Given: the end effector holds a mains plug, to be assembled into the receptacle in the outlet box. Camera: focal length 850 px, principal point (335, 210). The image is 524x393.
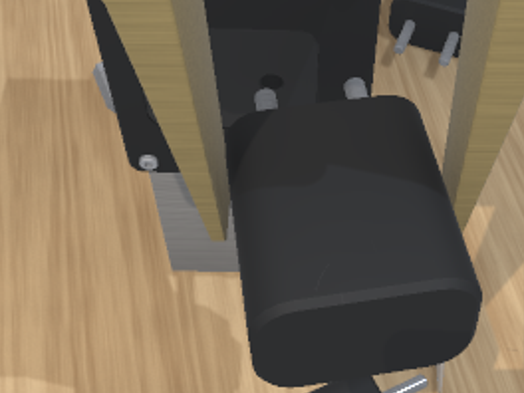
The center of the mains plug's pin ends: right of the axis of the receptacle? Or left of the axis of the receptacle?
Right
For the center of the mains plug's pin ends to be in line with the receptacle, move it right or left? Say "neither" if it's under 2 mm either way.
Left
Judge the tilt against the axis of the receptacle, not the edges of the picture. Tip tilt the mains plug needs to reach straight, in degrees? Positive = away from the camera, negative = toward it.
-6°
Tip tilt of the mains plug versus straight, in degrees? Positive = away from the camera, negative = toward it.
+6°
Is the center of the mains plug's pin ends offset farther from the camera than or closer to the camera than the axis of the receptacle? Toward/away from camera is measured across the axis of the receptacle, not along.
Closer
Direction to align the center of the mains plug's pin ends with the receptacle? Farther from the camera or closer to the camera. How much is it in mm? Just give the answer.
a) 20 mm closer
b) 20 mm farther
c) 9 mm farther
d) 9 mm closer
c
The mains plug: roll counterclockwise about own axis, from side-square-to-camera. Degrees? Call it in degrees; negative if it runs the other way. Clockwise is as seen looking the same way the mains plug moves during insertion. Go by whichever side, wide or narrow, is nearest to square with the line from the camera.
-8
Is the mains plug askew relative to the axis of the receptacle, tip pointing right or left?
Left
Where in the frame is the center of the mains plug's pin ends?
(309, 89)
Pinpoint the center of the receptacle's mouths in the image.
(229, 82)
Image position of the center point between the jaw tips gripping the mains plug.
(335, 215)
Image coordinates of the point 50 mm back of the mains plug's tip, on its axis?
(353, 279)
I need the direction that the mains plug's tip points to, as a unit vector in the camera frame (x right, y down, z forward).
[-0.17, -0.75, 0.64]
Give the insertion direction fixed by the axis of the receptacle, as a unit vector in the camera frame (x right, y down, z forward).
[0.00, -0.82, 0.58]
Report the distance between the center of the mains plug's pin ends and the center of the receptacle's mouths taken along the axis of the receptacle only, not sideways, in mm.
8 mm
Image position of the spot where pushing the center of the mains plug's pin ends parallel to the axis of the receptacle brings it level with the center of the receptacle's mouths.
(310, 60)
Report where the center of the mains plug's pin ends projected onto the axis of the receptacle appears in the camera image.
(226, 110)
